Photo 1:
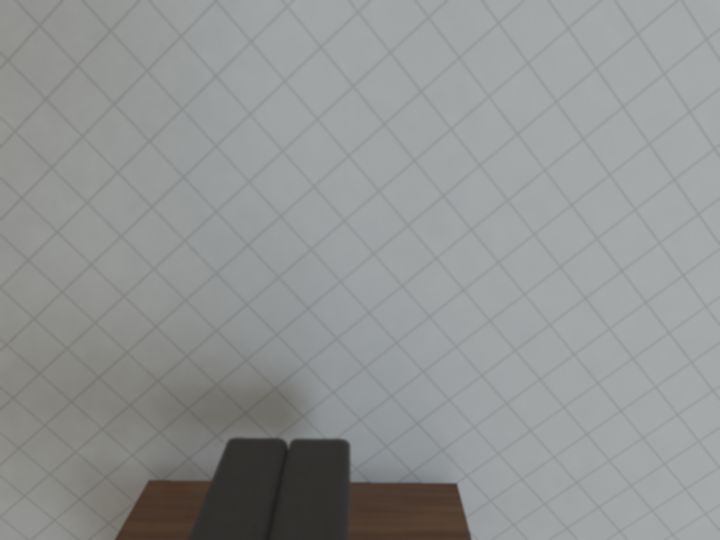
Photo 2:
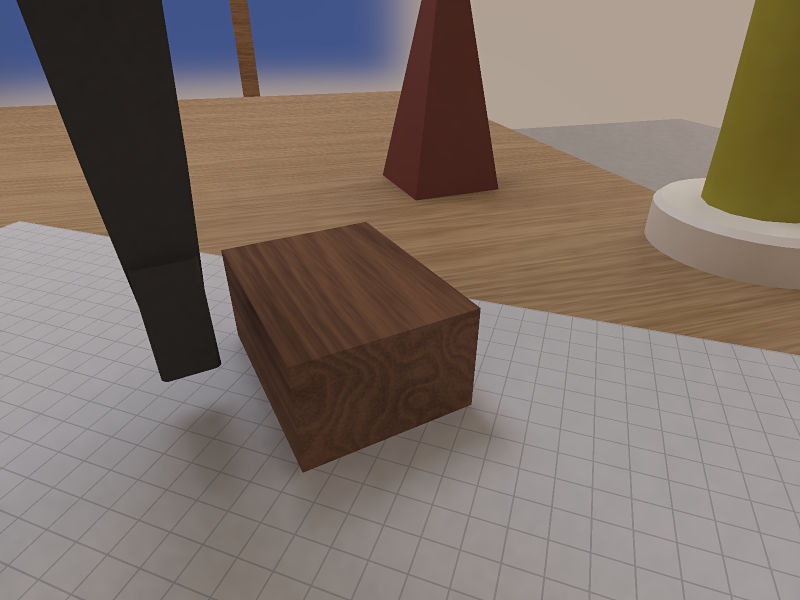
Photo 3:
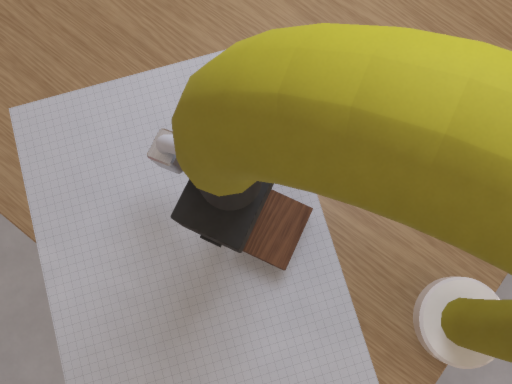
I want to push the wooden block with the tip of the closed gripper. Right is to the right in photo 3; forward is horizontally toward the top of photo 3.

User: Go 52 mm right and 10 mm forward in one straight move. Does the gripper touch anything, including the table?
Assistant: Yes
